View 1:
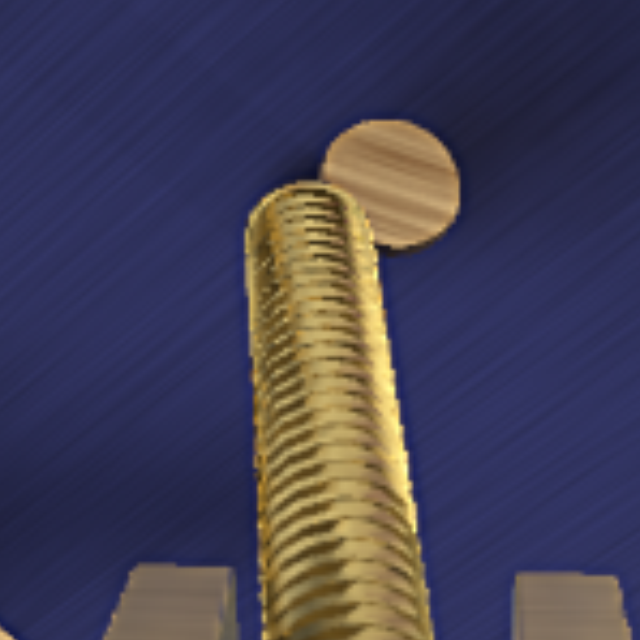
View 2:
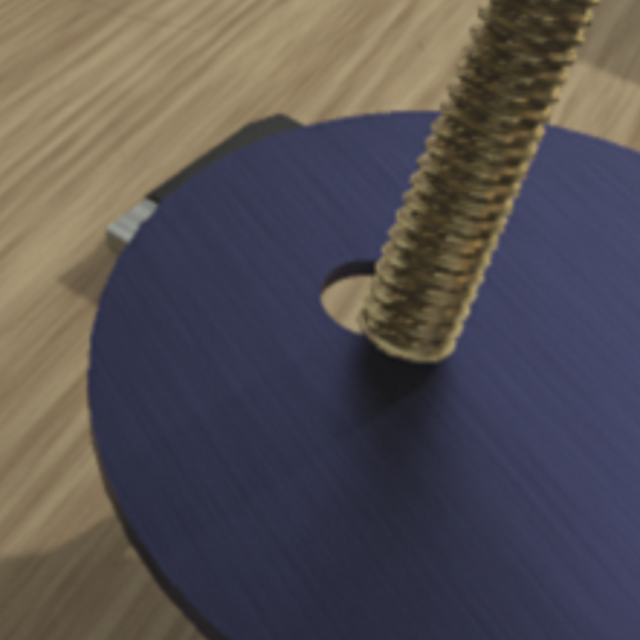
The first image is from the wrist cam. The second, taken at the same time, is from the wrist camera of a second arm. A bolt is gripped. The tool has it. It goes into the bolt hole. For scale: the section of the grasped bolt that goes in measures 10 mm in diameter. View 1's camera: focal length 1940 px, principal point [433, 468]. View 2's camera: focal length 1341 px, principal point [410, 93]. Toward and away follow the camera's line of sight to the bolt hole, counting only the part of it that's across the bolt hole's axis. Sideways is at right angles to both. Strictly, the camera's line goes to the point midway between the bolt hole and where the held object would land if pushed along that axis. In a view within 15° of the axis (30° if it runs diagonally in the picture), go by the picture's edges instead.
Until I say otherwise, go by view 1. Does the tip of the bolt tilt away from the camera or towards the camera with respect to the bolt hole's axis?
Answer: Towards

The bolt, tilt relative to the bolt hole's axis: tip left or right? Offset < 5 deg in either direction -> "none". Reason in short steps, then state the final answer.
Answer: Tip at [308, 233]
30 mm back along its center line: [330, 459]
If it were straight, that would be at [215, 392]
The difference has a component of 133.6 px right
At about 15.53 px/mm, that's 133.6 / 15.53 = 8.6 mm
Its tail end leans asin(8.6 / 30) = 17° that way, so its tip points left
=> Left

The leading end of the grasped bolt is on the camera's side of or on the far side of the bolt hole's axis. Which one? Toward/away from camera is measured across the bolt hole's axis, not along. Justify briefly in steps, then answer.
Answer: View 1: tip at [308, 233], bolt hole at [388, 189]
View 2: tip at [403, 335], bolt hole at [375, 296]
Let g be the gap along the axis, d the offset away from view 1's camera, and s the offset to the right in view 1
s ≈ -3.8 mm
In view 1 it looks 5.9 mm out along the axis: 0.36 g + 0.93 d + 0.03 s = 5.9
In view 2 it looks -3.1 mm out along the axis: 0.74 g - 0.32 d + 0.6 s = -3.1
Solving: g = 1.4 mm, d = 5.9 mm
=> Far side

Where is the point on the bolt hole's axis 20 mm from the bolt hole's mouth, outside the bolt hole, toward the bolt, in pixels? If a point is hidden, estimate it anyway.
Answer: [341, 283]

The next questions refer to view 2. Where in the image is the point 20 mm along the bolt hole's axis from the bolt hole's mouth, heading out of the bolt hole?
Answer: [405, 138]

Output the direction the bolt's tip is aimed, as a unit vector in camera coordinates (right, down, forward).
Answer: [-0.34, 0.88, 0.34]

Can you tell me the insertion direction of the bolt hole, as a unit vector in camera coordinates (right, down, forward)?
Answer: [-0.16, 0.81, 0.56]

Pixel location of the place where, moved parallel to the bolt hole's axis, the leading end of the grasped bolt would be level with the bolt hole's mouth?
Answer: [401, 346]

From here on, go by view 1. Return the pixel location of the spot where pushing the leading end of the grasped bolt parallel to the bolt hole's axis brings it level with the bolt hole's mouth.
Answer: [312, 227]
